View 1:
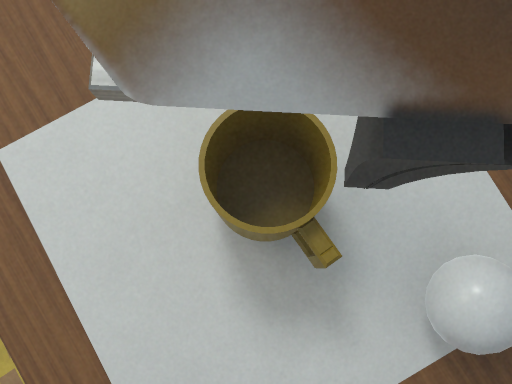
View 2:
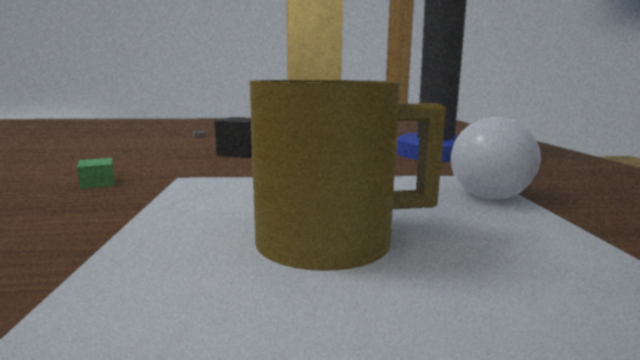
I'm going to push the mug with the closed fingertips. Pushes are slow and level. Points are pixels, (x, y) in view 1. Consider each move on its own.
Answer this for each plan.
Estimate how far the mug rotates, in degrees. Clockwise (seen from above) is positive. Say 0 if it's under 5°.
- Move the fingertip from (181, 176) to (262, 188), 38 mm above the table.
0
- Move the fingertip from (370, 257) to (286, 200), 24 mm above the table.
0
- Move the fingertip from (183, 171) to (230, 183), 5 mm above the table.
0
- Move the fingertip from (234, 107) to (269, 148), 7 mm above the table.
19
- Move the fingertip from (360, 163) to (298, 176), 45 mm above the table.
0
